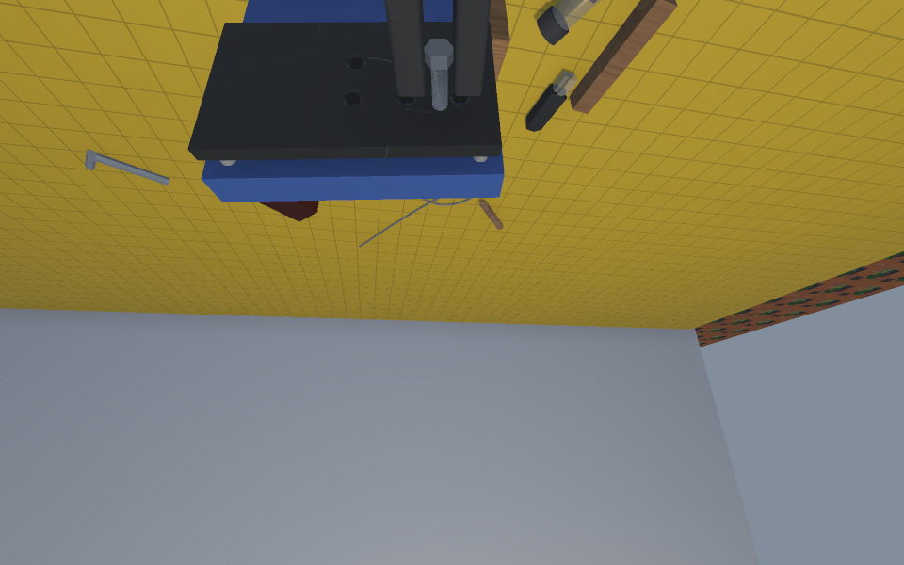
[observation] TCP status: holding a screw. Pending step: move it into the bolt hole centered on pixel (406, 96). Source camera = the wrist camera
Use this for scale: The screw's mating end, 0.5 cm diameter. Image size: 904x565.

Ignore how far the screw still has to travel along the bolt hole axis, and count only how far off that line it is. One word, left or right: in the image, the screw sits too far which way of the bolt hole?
right
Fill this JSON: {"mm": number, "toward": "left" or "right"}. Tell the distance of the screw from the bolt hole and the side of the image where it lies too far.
{"mm": 10.7, "toward": "right"}
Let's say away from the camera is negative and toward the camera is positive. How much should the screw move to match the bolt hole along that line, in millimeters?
-4.8 mm
